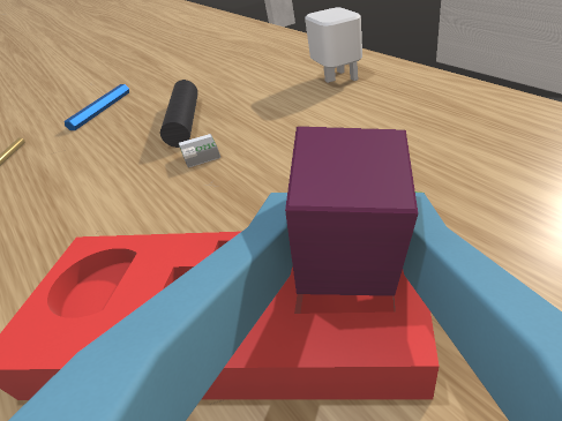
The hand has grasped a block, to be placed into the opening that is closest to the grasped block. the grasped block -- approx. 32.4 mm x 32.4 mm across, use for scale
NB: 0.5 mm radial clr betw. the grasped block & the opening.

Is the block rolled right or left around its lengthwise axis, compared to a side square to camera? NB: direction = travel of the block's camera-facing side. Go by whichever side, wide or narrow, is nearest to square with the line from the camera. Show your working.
Across its bottom, its midline runs from [302, 254] to [388, 256]
Square to the camera, that would run from [302, 252] to [388, 258]
So it's rolled about 3° right
Final answer: Right
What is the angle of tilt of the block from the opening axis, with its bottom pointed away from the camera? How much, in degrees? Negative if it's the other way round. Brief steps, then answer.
Bottom at [345, 255]
30 mm back along its center line: [349, 198]
If it were straight, that would be at [338, 188]
The difference has a component of 10.4 px closer to the camera
At about 2.03 px/mm, that's 10.4 / 2.03 = 5.1 mm
Its back end leans asin(5.1 / 30) = 10° that way, so its bottom points farther from the camera
Final answer: 10
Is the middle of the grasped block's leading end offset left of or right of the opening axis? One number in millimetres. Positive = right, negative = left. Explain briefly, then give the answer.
Bottom at [345, 255], opening at [346, 273]
Gap along the axis ≈ 5.7 mm
Pushed straight in, it lands at [347, 266]
Its miss has a component of 1.9 px right
Scale that way ≈ 2.75 px/mm
Offset = 1.9 / 2.75 = 0.7 mm
Final answer: 0.7
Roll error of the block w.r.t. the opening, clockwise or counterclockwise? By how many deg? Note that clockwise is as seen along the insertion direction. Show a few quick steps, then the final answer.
Across its bottom, its midline runs from [302, 254] to [388, 256]
Matched to the opening, that would run from [302, 253] to [388, 257]
So it's rolled about 2° counterclockwise
Final answer: Counterclockwise, 2°
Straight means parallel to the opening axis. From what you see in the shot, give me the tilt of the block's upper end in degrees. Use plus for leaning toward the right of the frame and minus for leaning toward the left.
6°
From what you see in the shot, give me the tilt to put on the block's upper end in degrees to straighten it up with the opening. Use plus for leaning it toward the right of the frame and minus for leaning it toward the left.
-6°
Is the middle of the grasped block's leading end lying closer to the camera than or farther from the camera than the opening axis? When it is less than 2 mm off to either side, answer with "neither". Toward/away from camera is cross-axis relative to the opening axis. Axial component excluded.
Farther
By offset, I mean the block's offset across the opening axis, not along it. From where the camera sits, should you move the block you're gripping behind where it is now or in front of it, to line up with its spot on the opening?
In front
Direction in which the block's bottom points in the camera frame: [-0.04, 0.62, 0.79]
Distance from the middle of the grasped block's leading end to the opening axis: 3.7 mm
